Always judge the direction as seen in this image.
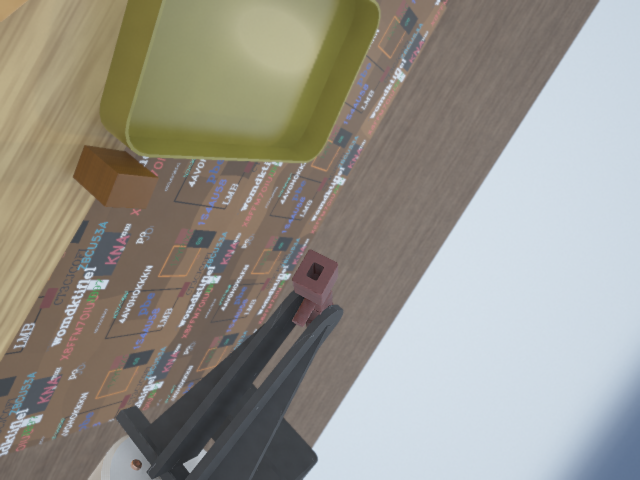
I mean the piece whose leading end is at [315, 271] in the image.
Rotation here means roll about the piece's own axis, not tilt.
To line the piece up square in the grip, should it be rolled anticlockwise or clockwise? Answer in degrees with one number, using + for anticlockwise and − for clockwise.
-17
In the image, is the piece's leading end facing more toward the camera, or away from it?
toward
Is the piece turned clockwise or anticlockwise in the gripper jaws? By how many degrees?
17° anticlockwise
